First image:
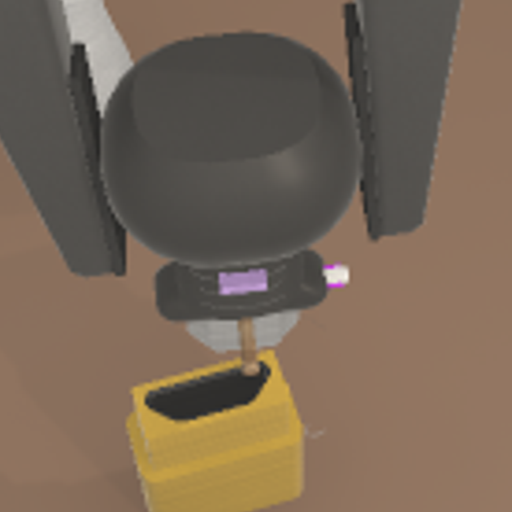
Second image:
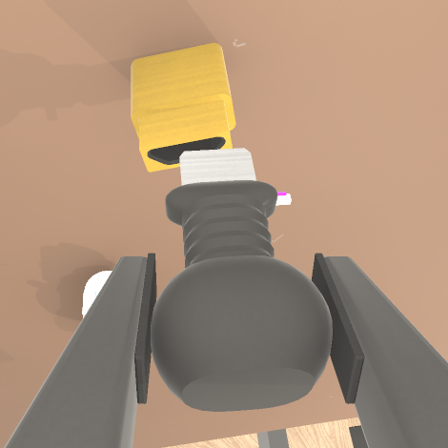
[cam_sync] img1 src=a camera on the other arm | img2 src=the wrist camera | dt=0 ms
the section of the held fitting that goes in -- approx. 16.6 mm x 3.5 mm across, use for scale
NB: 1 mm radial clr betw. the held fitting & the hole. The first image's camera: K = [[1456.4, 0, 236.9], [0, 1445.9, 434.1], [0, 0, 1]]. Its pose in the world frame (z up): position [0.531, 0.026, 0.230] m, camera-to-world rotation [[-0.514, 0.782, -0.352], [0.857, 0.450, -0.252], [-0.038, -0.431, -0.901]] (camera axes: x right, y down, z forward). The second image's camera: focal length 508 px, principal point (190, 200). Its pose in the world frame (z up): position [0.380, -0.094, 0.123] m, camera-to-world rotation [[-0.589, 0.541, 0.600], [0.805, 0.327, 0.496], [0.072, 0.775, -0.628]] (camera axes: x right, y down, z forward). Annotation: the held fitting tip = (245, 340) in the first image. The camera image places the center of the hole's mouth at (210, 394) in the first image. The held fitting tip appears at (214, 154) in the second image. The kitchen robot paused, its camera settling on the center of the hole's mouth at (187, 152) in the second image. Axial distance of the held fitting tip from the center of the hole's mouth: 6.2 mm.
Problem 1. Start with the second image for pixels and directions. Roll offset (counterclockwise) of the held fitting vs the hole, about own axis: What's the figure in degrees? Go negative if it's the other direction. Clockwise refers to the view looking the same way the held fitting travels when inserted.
-10

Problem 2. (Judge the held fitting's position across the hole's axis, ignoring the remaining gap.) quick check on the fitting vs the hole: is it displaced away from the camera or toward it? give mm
toward the camera, 5 mm

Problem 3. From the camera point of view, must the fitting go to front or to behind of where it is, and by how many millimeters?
To behind, 5 mm

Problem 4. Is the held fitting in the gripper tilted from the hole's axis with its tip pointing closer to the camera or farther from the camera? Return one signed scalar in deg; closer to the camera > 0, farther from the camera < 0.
-1
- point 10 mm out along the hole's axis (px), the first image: (206, 363)
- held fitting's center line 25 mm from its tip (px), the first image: (237, 246)
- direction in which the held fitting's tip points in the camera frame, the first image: [0.04, 0.45, 0.89]
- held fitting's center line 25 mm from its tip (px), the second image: (226, 240)
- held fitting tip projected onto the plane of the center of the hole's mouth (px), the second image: (211, 135)
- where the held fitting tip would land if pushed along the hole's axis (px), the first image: (246, 360)

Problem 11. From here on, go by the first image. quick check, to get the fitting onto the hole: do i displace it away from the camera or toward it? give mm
toward the camera, 5 mm

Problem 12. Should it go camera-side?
Yes.
